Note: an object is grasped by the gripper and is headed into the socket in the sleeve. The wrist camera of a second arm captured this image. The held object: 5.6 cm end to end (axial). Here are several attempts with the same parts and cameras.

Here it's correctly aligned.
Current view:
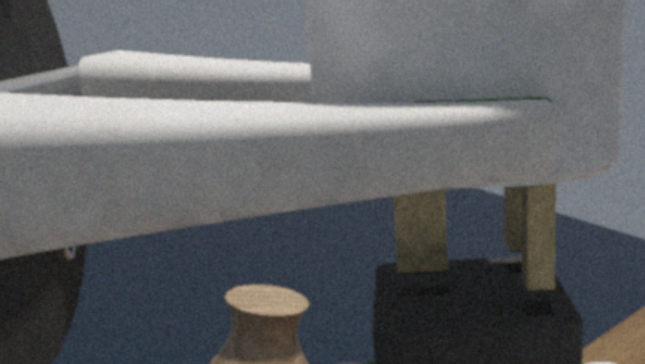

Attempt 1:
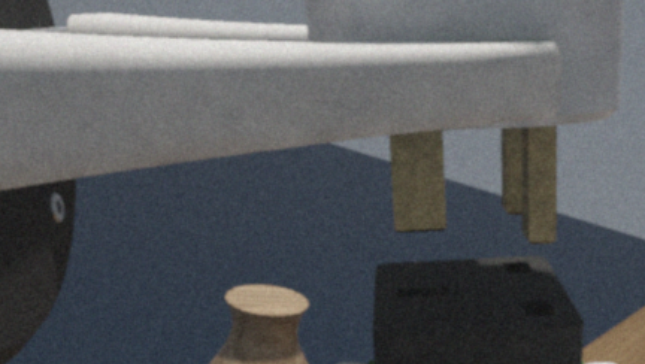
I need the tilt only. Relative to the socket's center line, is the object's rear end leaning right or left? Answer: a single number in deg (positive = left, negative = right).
0

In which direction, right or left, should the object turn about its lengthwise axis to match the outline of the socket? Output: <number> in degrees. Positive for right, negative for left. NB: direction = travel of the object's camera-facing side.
-1

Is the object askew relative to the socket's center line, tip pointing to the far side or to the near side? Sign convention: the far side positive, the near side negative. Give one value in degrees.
-2

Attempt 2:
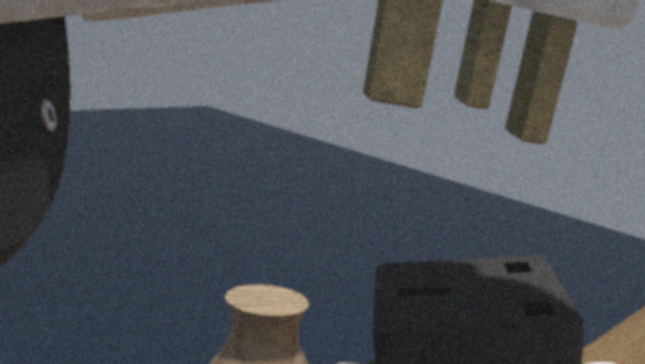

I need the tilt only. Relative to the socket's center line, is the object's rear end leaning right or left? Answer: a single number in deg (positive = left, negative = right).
-14

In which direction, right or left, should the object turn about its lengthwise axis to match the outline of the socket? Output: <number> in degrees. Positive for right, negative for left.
-17

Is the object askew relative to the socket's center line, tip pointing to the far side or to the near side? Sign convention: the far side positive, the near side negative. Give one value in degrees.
2

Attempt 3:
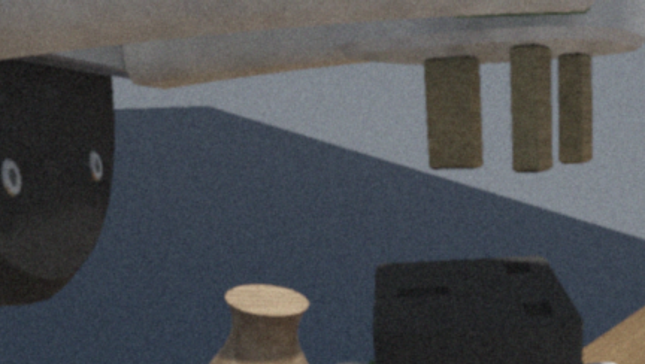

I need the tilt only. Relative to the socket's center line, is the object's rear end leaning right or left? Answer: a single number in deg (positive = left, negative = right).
1

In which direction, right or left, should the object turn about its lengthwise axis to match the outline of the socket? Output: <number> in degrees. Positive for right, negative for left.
28

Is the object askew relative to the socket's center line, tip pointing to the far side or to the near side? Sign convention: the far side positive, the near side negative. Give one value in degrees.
-7

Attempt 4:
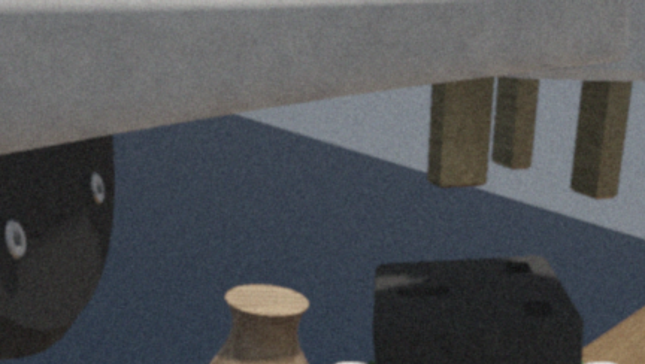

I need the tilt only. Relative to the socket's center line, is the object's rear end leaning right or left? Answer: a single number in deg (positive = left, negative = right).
-5

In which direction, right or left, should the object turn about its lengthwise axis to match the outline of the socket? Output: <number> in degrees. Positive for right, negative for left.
-26

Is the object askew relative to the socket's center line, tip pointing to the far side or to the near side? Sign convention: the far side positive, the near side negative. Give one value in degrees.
0

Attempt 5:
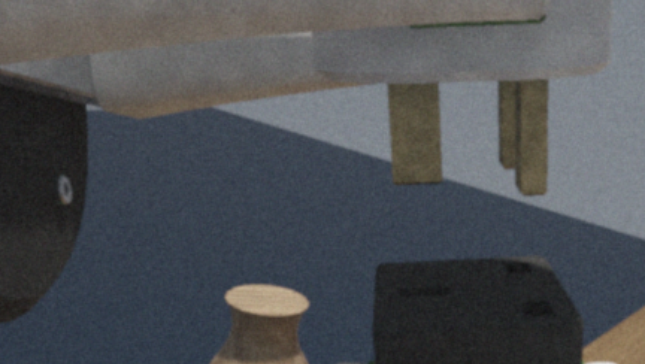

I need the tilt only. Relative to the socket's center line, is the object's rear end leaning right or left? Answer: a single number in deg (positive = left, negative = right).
0

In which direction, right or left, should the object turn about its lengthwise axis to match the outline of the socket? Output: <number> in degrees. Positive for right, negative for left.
0

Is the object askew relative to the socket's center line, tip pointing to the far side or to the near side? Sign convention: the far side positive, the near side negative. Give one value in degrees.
0

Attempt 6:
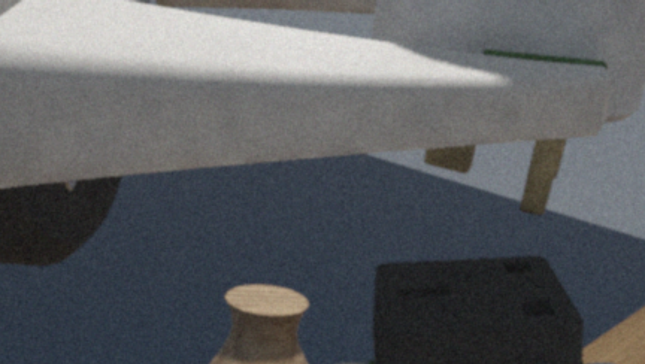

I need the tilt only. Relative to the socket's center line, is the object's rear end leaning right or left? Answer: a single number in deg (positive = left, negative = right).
-12

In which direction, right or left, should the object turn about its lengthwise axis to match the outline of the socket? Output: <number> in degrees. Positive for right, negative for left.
15

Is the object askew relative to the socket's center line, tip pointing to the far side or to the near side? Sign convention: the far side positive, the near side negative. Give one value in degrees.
7
